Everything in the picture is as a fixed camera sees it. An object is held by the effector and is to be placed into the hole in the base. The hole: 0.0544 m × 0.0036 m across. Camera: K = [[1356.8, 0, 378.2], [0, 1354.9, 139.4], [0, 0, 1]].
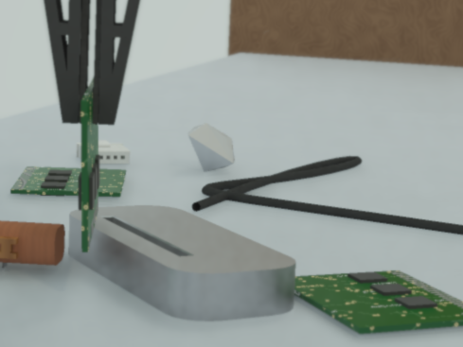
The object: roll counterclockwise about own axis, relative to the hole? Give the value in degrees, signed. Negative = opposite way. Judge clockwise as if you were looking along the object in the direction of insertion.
-24

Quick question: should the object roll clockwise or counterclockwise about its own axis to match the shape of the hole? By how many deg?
counterclockwise, 24°

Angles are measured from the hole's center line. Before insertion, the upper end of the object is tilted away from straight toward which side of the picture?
Left

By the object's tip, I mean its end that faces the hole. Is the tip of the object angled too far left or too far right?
Too far right

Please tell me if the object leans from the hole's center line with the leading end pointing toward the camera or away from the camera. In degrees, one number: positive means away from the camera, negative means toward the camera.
1

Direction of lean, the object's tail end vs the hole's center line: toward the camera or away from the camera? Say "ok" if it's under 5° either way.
ok

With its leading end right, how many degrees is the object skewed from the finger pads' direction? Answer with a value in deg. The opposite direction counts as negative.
2

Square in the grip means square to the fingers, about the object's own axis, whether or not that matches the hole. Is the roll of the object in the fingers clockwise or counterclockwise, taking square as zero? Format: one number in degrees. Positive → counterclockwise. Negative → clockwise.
0
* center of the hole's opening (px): (144, 234)
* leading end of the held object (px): (90, 229)
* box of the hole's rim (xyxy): [101, 215, 193, 256]
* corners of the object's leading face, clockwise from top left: (92, 210), (98, 210), (88, 251), (81, 252)
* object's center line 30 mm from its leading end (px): (90, 119)
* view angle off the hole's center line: 78°
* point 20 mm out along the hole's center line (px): (147, 162)
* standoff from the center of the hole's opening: 1.6 mm
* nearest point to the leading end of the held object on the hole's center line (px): (144, 229)
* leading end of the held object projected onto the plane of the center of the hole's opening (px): (90, 235)
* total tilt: 2°
